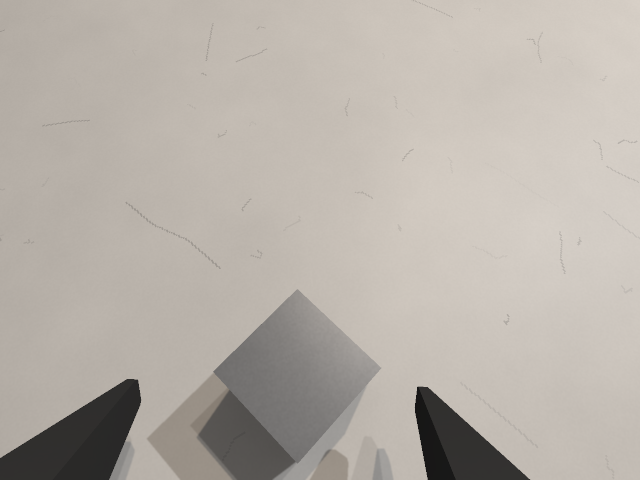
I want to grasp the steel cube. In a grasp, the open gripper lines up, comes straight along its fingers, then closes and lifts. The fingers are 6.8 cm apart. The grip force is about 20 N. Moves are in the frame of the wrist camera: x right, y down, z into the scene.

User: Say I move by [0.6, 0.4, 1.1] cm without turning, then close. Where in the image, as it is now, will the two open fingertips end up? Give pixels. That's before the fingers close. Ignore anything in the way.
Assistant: [178, 392] and [430, 398]

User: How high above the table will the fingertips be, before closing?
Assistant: 1.4 cm

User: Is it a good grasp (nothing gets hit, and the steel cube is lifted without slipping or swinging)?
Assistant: No

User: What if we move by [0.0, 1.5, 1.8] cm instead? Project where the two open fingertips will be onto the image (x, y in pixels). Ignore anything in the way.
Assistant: [165, 422] and [402, 428]

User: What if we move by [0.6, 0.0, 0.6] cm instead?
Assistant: [172, 381] and [433, 388]
